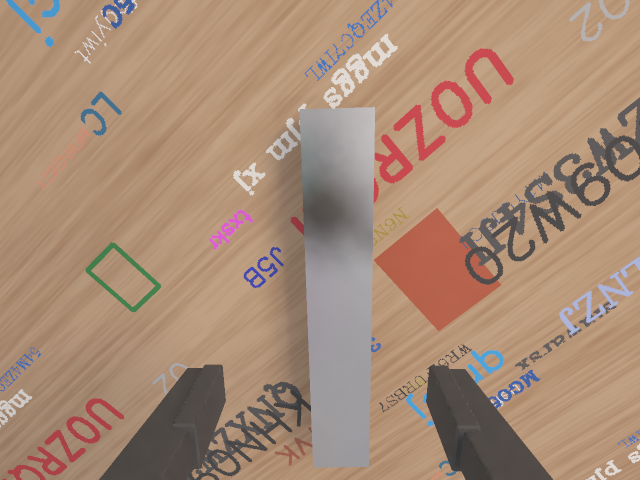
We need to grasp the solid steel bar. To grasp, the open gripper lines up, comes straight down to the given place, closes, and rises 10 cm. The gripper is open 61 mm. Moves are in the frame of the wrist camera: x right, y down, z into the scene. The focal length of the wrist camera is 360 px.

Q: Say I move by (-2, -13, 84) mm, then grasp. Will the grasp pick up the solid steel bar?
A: Yes.

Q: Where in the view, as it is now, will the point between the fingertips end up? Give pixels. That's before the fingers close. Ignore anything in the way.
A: (318, 296)

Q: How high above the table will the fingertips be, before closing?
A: 10 mm

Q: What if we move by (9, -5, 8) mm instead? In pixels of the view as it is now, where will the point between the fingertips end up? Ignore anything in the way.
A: (352, 358)

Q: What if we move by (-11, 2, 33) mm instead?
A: (296, 355)

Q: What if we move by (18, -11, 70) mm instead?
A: (360, 304)

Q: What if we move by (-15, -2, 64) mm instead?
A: (291, 326)
